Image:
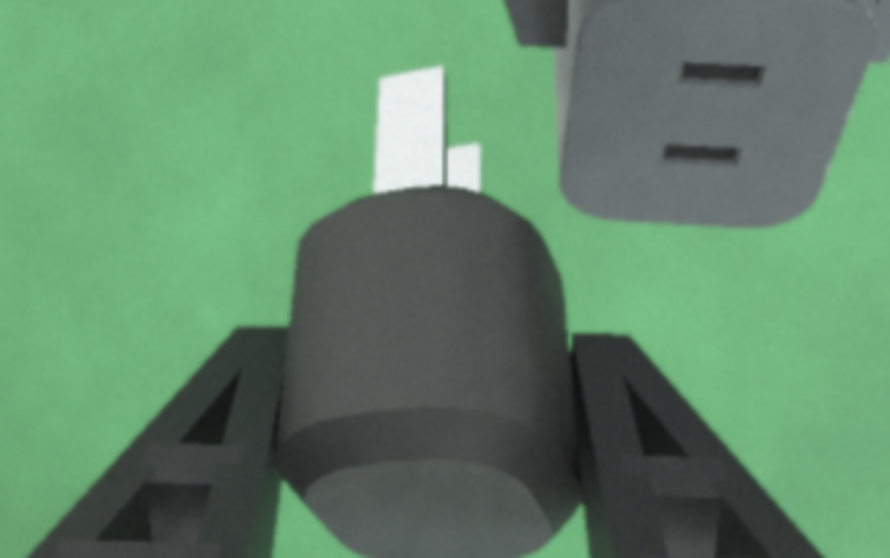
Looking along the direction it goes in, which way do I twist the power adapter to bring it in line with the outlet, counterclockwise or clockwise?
Twist it 18° clockwise.

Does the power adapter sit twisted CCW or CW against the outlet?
It sits twisted 18° CCW.

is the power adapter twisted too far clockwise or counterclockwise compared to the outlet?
counterclockwise

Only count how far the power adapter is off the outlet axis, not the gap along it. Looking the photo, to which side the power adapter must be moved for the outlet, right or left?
Right

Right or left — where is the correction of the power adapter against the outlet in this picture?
Right

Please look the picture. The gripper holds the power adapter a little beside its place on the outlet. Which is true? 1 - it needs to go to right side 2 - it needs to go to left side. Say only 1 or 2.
1

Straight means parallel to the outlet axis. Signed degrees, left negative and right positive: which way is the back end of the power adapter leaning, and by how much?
+3°

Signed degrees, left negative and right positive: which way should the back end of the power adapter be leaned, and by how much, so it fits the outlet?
-3°

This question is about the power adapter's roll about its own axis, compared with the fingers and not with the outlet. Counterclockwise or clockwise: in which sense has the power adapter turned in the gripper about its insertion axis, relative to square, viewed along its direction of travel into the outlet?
Counterclockwise
